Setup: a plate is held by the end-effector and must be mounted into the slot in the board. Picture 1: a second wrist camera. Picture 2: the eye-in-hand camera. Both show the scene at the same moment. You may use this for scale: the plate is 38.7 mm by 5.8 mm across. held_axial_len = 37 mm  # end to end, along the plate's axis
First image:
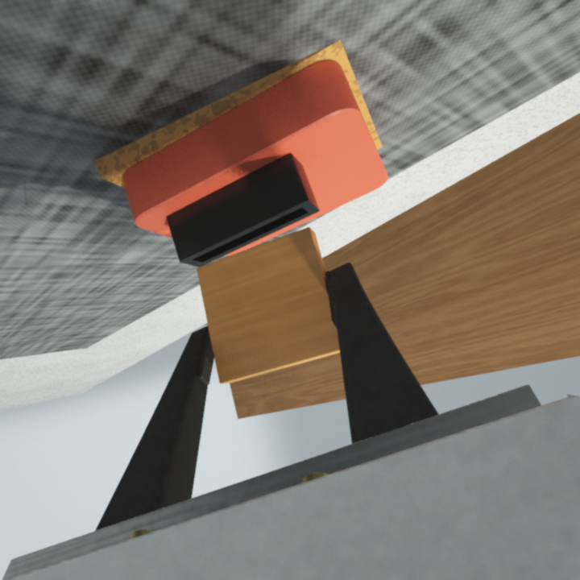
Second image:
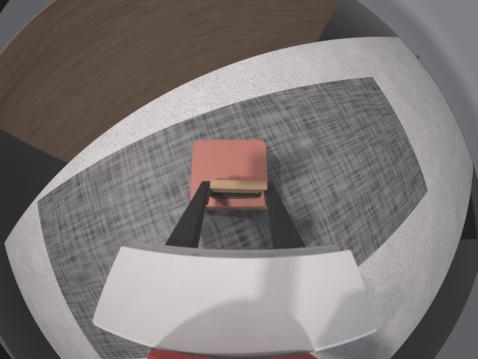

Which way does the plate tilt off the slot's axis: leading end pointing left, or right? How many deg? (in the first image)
5° right
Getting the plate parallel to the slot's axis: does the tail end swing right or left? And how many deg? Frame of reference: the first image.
5° right
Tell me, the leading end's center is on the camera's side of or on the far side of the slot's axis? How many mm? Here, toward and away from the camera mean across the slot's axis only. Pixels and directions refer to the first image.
0.1 mm to the camera's side
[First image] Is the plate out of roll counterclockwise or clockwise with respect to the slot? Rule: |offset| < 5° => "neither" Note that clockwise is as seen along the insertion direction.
neither
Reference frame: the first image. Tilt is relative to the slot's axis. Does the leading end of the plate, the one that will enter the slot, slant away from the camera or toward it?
away
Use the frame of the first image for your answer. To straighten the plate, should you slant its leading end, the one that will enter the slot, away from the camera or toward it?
toward
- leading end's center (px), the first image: (254, 250)
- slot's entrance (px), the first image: (249, 236)
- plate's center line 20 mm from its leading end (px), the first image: (269, 311)
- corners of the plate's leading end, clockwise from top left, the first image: (196, 267), (309, 226), (314, 231), (205, 271)
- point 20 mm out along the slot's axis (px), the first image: (269, 295)
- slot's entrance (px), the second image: (235, 190)
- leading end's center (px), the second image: (235, 189)
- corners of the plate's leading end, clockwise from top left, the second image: (213, 185), (257, 186), (257, 193), (212, 192)
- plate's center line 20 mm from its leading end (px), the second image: (237, 187)
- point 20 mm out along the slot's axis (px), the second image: (235, 186)
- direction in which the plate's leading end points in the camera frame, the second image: [-0.12, 0.14, 0.98]
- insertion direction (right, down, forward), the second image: [-0.05, 0.21, 0.98]
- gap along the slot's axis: 4.7 mm
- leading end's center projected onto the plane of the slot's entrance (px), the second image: (235, 190)
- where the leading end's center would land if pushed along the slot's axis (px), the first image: (249, 236)
